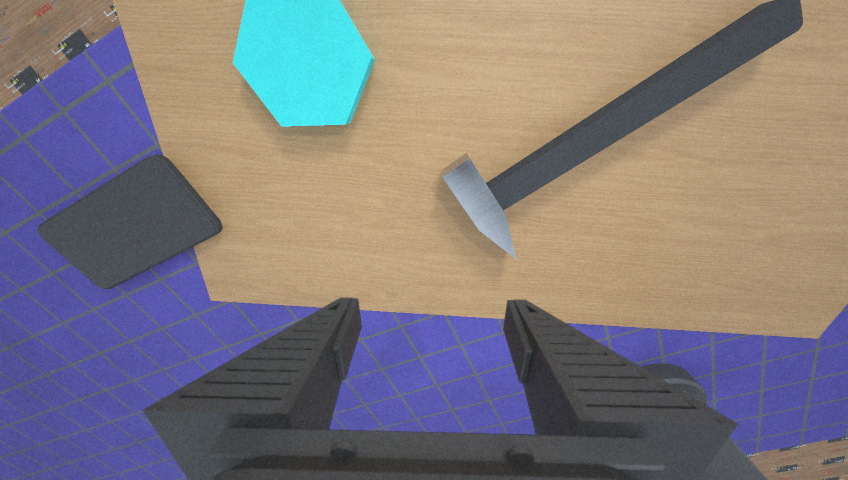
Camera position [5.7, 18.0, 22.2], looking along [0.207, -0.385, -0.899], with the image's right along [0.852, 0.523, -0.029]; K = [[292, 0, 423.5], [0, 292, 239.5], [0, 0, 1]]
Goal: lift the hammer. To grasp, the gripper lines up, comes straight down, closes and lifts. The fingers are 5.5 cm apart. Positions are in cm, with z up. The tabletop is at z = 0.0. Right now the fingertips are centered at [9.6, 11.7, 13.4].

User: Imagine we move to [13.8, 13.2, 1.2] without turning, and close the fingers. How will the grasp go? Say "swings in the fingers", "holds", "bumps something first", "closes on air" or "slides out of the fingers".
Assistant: holds

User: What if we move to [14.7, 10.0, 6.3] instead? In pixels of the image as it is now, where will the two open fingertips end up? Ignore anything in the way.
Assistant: [441, 291] and [526, 292]
